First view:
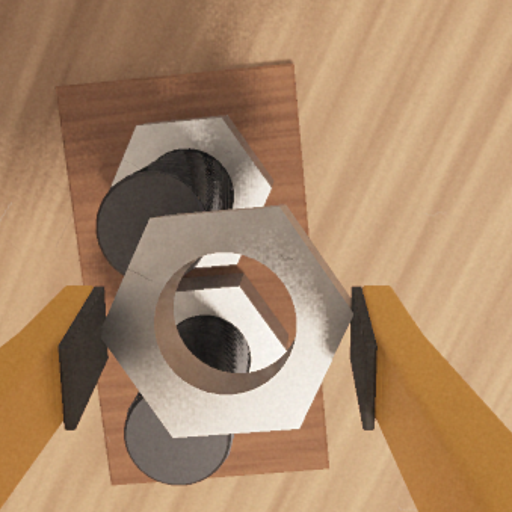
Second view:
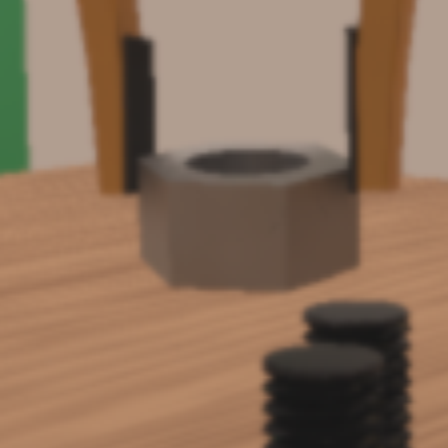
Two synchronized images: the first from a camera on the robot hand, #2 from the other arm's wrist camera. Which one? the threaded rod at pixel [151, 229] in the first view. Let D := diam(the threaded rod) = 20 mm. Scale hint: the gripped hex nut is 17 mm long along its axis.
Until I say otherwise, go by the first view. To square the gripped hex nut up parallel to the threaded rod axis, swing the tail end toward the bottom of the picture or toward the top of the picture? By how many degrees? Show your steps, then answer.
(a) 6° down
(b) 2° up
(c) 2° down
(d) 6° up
Leading end at (237, 309)
10 mm back along its center line: (230, 318)
If it were straight, that would be at (232, 324)
The difference has a component of 6.4 px toward the top of the picture
At about 6.48 px/mm, that's 6.4 / 6.48 = 1.0 mm
Its tail end leans asin(1.0 / 10) = 6° that way, so its leading end points toward the bottom of the picture
Answer: a

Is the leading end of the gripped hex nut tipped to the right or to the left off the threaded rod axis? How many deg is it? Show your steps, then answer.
Leading end at (237, 309)
10 mm back along its center line: (230, 318)
If it were straight, that would be at (232, 324)
The difference has a component of 2.1 px to the left
At about 6.65 px/mm, that's 2.1 / 6.65 = 0.3 mm
Its tail end leans asin(0.3 / 10) = 2° that way, so its leading end points to the right
Answer: right, 2°

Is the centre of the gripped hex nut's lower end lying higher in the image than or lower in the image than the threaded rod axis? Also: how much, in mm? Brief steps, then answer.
Leading end at (237, 309), threaded rod at (151, 229)
Gap along the axis ≈ 12.1 mm
Pushed straight on, it lands at (242, 294)
Its miss has a component of 64.5 px toward the bottom of the picture
Scale that way ≈ 5.79 px/mm
Offset = 64.5 / 5.79 = 11.1 mm
Answer: lower, 11.1 mm

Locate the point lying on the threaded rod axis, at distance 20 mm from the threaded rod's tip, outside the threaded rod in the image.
(130, 248)

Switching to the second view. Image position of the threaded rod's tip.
(323, 356)

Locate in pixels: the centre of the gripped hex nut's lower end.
(248, 263)

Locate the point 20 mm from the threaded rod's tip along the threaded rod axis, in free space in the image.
(321, 227)

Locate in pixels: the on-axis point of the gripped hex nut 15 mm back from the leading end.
(247, 173)

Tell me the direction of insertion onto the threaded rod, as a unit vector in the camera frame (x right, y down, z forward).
[0.02, 1.00, 0.07]

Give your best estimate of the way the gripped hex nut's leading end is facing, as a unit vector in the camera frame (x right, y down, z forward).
[0.02, 0.98, 0.17]

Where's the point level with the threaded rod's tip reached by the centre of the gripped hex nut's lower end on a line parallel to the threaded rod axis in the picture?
(249, 336)
